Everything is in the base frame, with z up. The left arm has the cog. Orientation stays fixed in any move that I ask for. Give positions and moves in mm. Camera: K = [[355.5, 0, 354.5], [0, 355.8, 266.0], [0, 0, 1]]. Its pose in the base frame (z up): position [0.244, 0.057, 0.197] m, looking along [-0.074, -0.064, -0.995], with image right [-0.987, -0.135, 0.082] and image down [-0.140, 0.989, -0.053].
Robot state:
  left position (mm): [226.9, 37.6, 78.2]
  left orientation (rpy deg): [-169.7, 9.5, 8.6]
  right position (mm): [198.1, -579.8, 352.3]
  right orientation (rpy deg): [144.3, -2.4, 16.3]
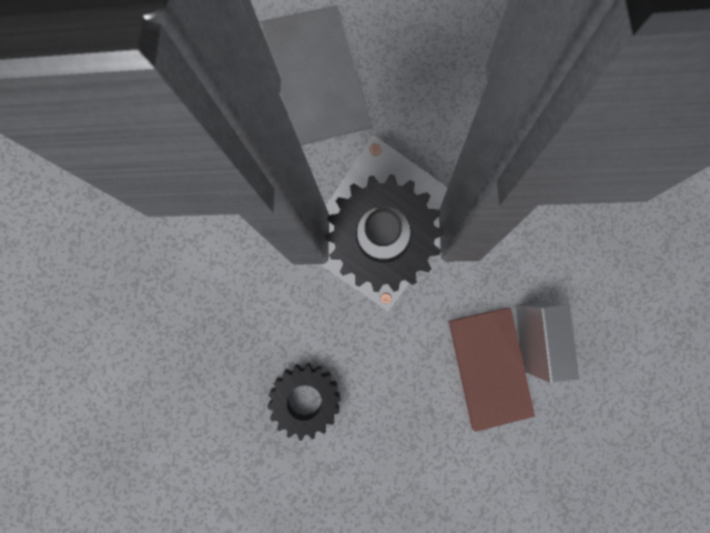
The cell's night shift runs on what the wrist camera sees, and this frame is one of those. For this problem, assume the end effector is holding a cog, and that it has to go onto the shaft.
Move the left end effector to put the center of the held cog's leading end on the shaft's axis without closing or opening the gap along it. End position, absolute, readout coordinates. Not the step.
[227.2, 36.6, 78.4]
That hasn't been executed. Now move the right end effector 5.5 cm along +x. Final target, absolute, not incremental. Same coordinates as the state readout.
[253.1, -579.8, 352.3]
